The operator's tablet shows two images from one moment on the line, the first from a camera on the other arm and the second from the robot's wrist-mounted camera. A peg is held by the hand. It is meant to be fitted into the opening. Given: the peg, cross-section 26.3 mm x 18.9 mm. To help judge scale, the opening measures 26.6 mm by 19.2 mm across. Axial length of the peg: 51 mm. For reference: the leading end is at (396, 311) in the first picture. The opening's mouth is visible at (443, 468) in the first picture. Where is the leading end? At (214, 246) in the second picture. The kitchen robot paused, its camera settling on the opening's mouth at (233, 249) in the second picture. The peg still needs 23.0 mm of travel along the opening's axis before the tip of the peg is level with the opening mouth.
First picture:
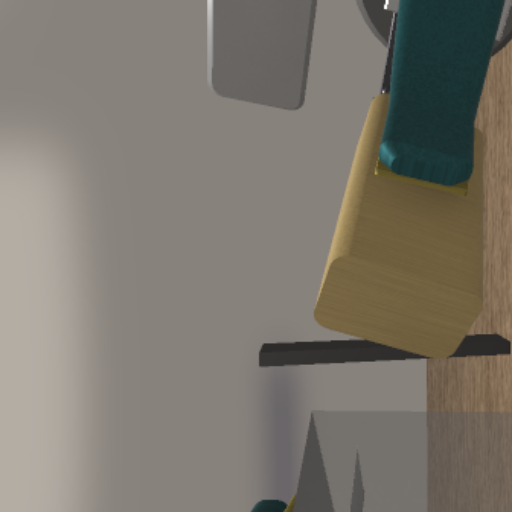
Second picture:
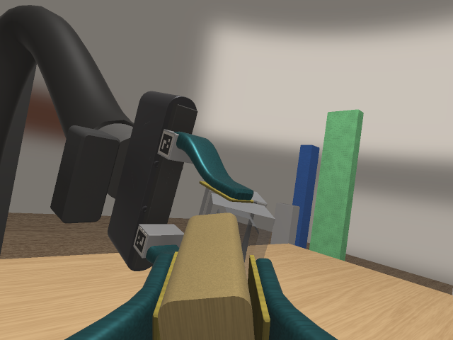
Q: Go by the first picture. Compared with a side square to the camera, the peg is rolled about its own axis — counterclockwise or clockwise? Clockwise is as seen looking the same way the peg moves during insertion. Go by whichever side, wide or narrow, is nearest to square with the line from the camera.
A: counterclockwise
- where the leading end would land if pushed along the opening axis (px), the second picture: (212, 226)
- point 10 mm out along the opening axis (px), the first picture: (443, 417)
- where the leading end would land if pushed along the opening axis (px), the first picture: (388, 421)
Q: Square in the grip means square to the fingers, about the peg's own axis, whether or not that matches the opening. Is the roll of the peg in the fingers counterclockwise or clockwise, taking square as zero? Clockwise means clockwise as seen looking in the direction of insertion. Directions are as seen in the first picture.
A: counterclockwise
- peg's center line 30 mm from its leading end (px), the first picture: (411, 204)
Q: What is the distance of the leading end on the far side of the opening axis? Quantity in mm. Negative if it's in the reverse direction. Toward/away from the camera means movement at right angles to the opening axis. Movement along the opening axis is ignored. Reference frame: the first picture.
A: -12.4
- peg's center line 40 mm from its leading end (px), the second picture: (211, 318)
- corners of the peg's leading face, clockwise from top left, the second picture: (186, 216), (236, 211), (241, 276), (193, 280)
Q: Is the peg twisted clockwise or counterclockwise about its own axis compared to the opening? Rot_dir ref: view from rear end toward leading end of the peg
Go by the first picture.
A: counterclockwise
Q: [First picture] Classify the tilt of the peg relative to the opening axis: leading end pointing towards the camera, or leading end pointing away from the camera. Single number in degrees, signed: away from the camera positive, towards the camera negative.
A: +3
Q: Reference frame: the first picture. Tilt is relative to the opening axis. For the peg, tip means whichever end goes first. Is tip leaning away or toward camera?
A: away
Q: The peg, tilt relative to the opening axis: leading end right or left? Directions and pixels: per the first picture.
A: left
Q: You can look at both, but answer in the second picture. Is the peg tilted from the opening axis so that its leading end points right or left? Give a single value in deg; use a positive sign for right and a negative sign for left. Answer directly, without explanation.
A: +4
